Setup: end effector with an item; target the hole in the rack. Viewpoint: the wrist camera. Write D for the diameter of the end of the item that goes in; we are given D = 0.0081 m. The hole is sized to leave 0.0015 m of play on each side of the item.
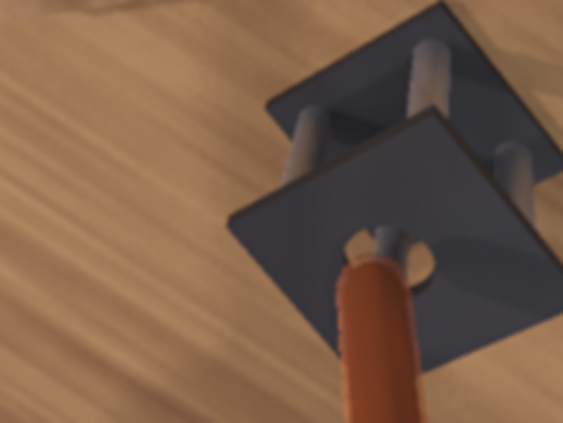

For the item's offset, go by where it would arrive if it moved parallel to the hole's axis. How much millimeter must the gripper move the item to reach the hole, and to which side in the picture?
2.1 mm to the right

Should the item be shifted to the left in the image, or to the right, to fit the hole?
It should be shifted to the right.

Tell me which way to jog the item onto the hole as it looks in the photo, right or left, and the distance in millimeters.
Right, 2.1 millimeters

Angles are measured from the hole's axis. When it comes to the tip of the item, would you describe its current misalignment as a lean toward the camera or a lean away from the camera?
Toward

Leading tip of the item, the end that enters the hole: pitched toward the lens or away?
Toward the lens

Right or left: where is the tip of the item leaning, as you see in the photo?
left

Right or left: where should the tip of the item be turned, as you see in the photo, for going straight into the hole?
right

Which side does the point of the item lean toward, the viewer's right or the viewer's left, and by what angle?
The viewer's left, 10.6°

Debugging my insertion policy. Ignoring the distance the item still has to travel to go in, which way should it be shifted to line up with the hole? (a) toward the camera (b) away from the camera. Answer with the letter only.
b
